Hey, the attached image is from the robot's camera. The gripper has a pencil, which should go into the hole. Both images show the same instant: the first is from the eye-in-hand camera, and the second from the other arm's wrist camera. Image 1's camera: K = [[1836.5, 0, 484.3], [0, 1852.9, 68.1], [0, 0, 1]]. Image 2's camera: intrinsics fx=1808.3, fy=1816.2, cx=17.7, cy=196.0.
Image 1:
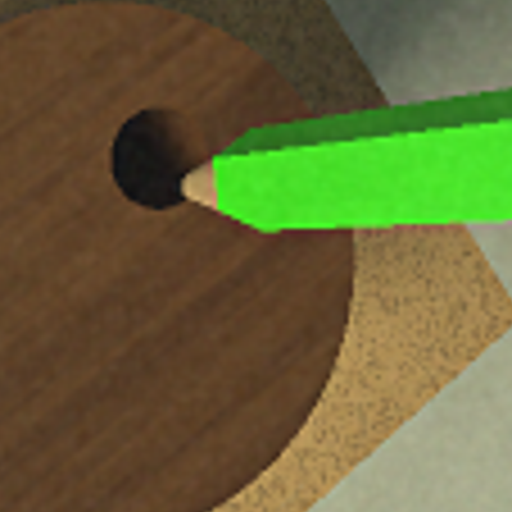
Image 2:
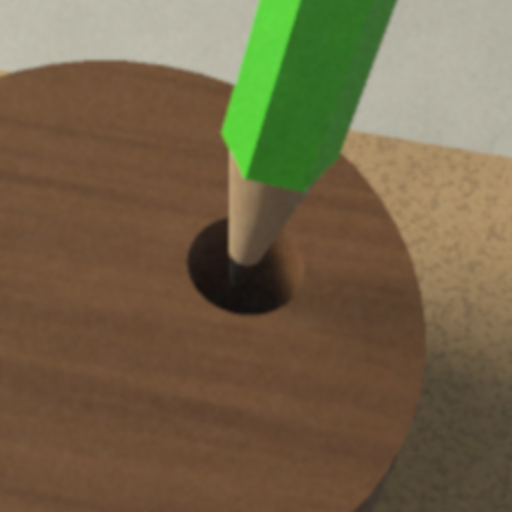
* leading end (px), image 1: [177, 187]
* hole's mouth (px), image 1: [159, 158]
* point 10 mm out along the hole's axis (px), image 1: [190, 160]
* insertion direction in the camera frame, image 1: [-0.50, 0.02, 0.87]
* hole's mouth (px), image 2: [245, 265]
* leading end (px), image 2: [235, 282]
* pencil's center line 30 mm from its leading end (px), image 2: [297, 91]
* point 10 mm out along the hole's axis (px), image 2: [257, 210]
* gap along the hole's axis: 2.0 mm
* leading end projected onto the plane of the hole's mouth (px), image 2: [233, 293]
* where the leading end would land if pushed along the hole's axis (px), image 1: [171, 186]

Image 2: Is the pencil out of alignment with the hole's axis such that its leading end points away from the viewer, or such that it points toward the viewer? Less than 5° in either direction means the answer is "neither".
neither

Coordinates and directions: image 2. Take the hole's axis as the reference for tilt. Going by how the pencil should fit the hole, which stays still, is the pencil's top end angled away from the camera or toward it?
The top end is angled 3 degrees away from the camera.

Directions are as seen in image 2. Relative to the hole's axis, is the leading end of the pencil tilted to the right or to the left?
left

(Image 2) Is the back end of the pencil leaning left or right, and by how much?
Right, 3°

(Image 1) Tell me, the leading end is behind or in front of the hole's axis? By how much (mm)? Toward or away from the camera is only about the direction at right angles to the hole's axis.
behind, 1.8 mm
